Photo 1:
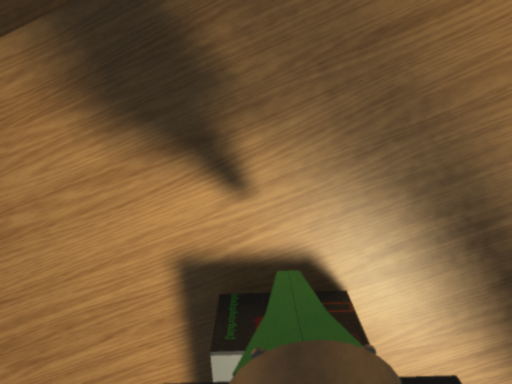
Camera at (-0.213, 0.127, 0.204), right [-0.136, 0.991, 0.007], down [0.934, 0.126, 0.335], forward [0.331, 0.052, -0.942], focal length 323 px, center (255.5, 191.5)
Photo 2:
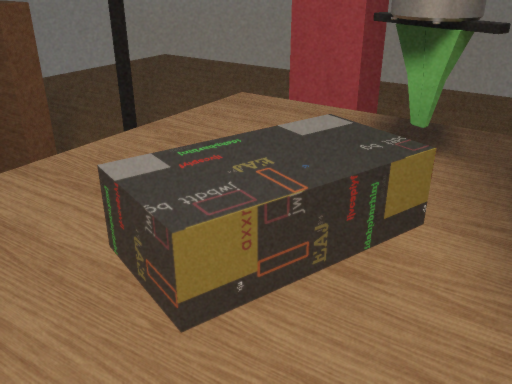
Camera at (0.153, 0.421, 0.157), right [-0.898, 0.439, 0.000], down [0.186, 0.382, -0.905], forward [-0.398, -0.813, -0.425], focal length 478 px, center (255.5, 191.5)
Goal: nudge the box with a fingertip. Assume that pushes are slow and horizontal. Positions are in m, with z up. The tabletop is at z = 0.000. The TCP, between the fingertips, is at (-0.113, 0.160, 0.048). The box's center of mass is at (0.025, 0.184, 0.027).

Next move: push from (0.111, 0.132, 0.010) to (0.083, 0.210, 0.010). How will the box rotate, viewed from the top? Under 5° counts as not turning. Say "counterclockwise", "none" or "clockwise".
counterclockwise
